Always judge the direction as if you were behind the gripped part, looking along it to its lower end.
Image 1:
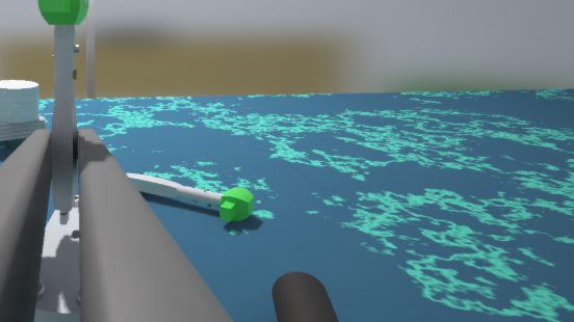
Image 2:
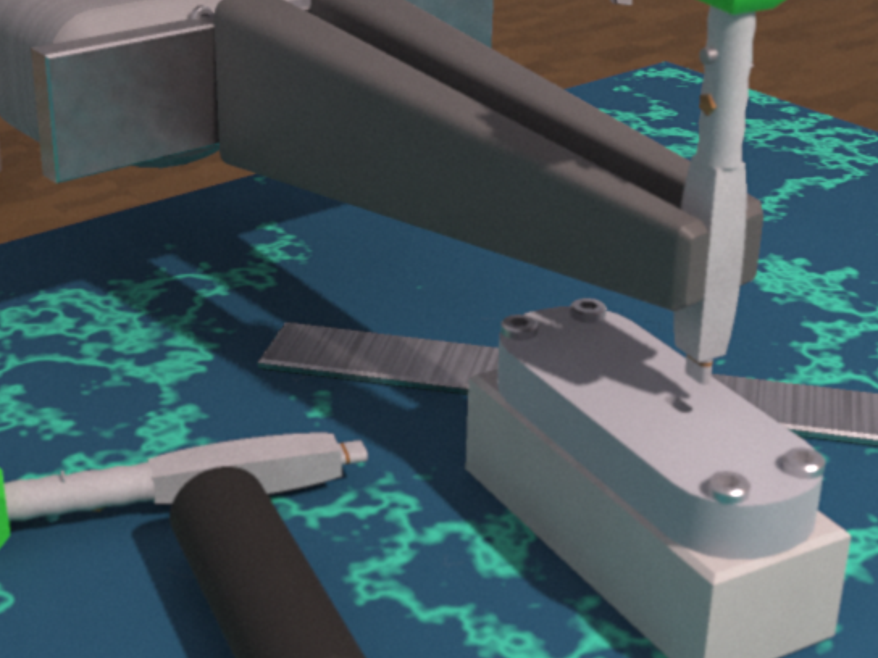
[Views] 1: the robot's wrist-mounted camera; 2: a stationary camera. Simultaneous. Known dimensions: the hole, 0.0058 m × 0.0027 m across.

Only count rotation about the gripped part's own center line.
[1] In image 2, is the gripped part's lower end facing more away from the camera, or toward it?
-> Away
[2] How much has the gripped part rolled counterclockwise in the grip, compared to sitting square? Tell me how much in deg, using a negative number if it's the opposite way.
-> -11
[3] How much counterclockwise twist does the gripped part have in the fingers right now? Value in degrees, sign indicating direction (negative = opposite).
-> -11
